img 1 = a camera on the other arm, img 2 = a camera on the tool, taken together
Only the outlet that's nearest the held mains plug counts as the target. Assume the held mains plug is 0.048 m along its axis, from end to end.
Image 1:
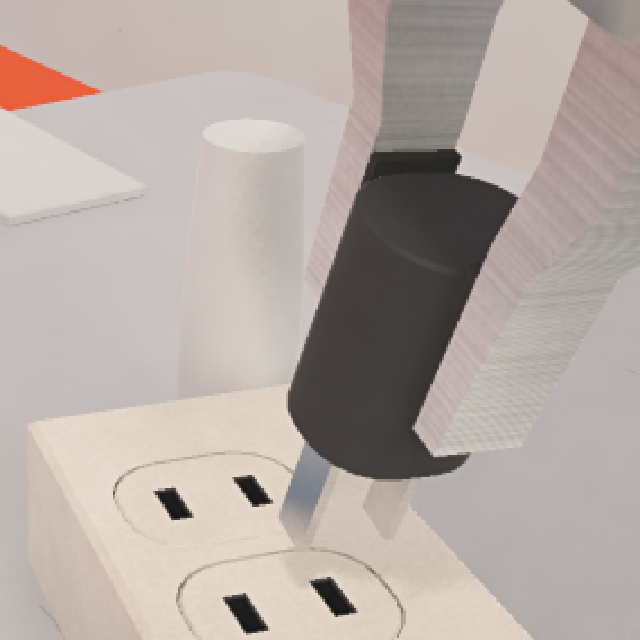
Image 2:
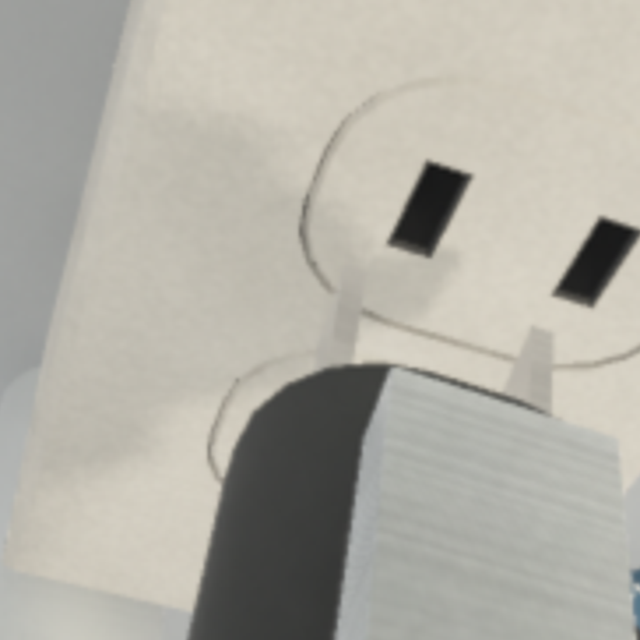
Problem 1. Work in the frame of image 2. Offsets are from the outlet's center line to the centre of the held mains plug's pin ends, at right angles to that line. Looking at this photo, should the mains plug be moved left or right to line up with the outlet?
It should be moved right.
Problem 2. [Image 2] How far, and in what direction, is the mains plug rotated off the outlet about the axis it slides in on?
2.6 degrees counterclockwise
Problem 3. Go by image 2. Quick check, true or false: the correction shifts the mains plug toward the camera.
False
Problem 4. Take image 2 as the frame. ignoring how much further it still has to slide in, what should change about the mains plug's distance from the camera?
make it farther
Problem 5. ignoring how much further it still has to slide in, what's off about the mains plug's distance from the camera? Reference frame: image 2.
it's too close
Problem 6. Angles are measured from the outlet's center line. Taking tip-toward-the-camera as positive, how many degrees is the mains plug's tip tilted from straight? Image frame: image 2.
-13.7 degrees
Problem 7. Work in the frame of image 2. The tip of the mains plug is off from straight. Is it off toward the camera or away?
away
